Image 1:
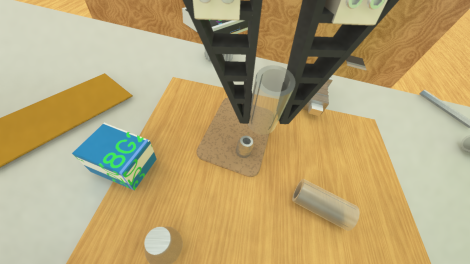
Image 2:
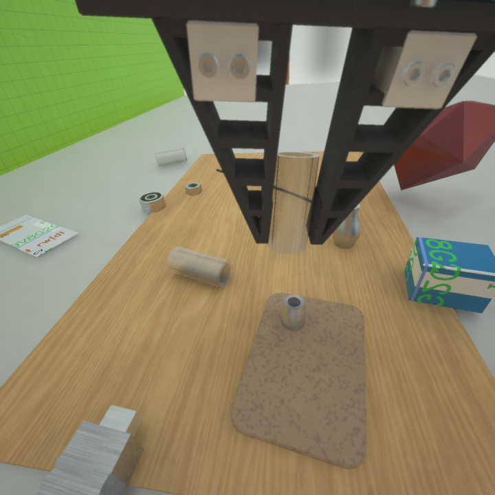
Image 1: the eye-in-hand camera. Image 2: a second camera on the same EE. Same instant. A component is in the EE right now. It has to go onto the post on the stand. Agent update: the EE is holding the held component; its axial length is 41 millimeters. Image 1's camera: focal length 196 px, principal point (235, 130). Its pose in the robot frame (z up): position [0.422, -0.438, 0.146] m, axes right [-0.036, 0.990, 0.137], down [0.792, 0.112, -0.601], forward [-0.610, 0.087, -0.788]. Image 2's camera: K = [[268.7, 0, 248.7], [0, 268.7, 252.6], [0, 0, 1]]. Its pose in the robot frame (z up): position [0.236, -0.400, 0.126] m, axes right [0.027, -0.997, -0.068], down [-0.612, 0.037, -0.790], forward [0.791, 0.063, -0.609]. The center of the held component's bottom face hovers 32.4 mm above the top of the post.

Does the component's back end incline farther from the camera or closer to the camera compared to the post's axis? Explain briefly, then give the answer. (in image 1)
If it were straight, the component would be seen about 43° from end-on
It's seen about 31° from end-on
Its back end leans 43 - 31 = 12° closer to the camera, so its lower end points farther from the camera
Answer: closer

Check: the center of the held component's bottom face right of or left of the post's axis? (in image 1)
right

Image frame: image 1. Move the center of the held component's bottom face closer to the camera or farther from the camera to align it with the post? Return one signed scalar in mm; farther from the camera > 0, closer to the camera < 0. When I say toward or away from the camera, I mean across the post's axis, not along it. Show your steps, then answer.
Image 1: lower end at (261, 122), post at (246, 141)
Image 2: lower end at (286, 245), post at (294, 301)
Let g be the gap along the axis, d the offset away from image 1's camera, and s the offset to the right in image 1
s ≈ 5.6 mm
In image 1 it looks 14.9 mm out along the axis: 0.59 g + 0.81 d - 0.02 s = 14.9
In image 2 it looks 26.0 mm out along the axis: 0.67 g - 0.73 d + 0.11 s = 26.0
Solving: g = 32.4 mm, d = -5.1 mm
Answer: 5.1
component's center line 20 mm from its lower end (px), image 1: (267, 104)
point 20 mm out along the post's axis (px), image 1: (251, 125)
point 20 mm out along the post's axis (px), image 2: (295, 273)
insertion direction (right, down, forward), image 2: [0.07, 0.79, 0.61]
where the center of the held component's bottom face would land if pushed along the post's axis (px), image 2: (285, 293)
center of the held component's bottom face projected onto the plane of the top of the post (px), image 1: (251, 148)

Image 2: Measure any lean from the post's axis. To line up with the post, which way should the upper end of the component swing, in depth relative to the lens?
Toward the lens
